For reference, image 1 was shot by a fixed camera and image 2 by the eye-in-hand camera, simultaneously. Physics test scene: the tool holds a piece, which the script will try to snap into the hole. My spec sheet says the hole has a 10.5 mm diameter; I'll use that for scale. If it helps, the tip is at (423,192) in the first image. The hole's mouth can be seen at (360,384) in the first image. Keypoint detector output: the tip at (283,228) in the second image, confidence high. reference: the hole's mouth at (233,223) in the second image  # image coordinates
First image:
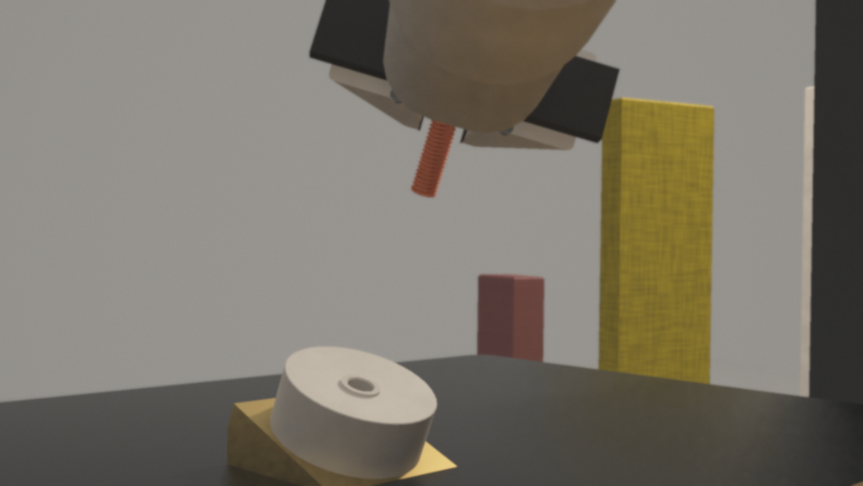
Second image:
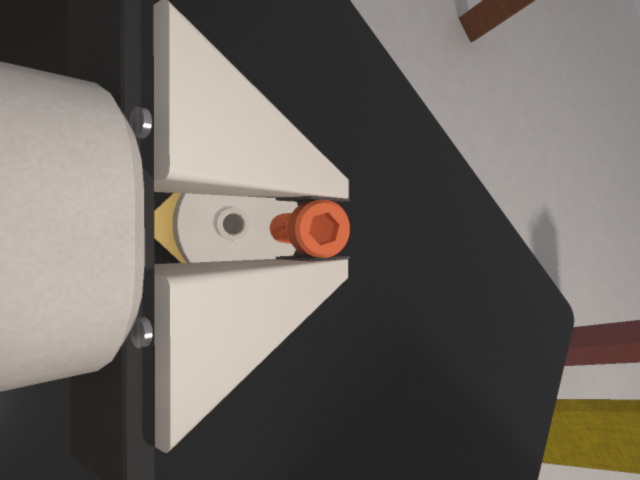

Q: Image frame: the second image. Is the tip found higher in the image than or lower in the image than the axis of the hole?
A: lower

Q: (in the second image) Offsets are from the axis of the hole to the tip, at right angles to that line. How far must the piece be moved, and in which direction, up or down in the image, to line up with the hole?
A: 1.9 mm up
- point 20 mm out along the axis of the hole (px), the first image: (374,338)
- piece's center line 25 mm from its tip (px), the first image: (442,129)
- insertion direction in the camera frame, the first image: [-0.28, 0.92, 0.27]
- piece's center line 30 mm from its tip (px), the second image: (313,228)
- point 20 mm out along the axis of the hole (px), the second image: (242,223)
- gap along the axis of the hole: 81.5 mm
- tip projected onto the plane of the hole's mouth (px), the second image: (232,227)
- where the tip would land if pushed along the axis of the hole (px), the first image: (365,386)
